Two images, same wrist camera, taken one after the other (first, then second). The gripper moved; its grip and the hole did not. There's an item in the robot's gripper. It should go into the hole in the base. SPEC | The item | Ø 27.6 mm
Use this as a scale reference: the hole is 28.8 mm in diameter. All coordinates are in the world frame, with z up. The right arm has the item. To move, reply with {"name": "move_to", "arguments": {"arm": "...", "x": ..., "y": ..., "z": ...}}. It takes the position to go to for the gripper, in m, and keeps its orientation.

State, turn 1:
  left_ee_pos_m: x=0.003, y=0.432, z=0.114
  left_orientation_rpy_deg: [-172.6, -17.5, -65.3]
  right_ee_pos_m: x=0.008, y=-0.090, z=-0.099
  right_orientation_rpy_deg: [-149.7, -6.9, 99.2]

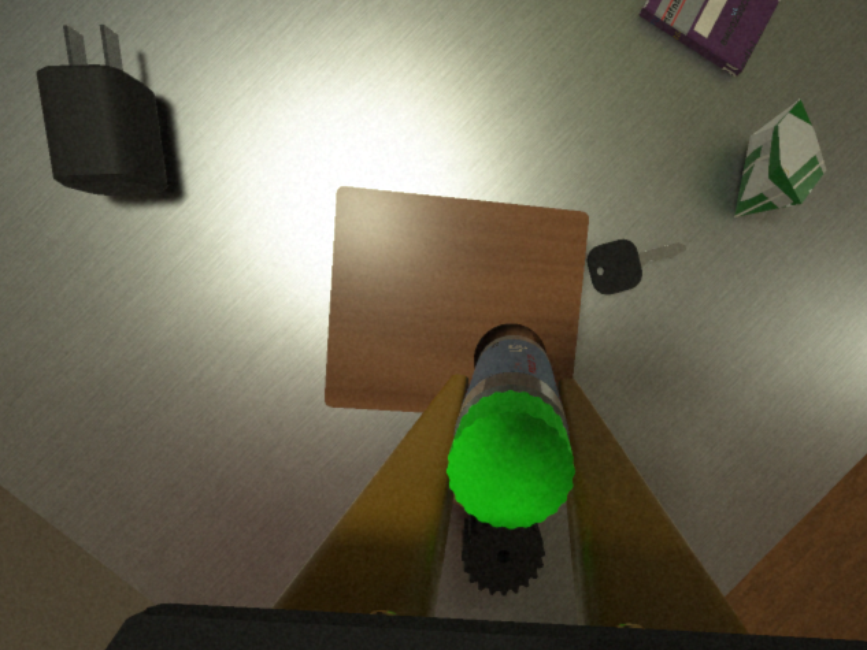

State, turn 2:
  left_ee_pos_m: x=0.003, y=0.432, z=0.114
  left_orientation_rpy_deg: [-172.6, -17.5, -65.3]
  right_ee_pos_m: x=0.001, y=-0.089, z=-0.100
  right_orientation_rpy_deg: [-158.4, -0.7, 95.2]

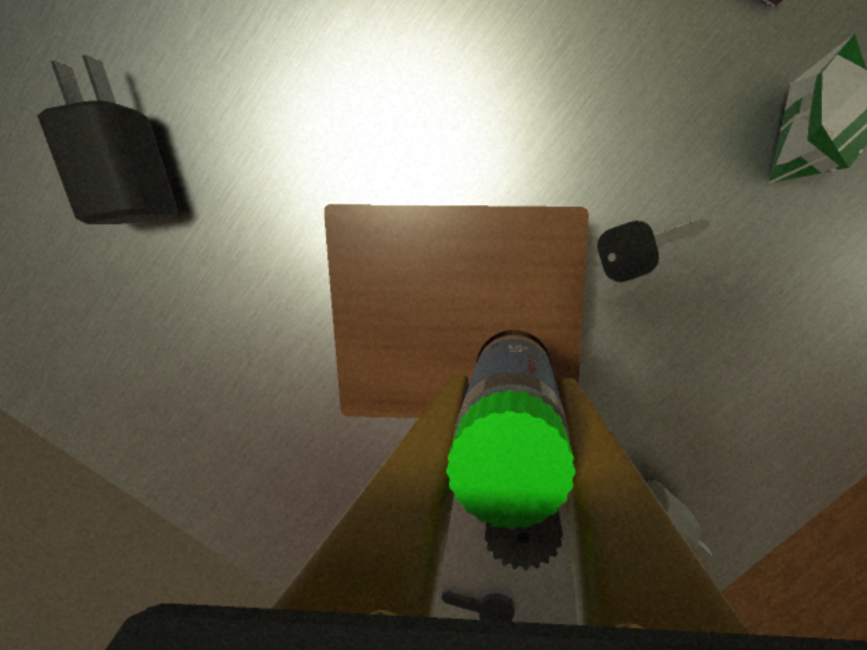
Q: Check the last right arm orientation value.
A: [-158.4, -0.7, 95.2]

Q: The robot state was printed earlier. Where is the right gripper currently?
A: x=0.001, y=-0.089, z=-0.100
